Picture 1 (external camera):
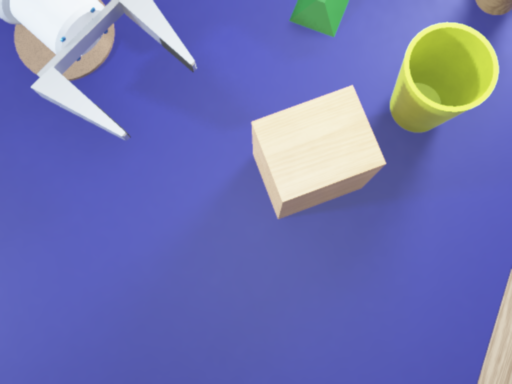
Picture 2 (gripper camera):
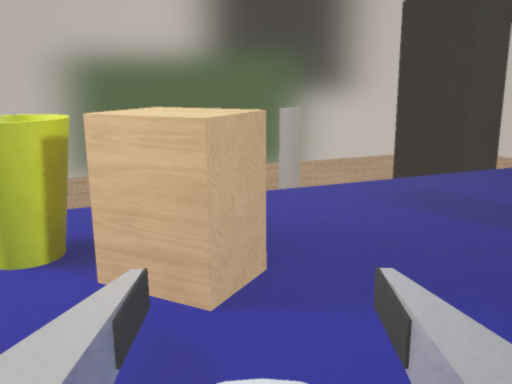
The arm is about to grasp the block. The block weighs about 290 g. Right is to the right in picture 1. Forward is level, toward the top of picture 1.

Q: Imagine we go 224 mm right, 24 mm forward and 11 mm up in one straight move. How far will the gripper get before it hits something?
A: About 152 mm
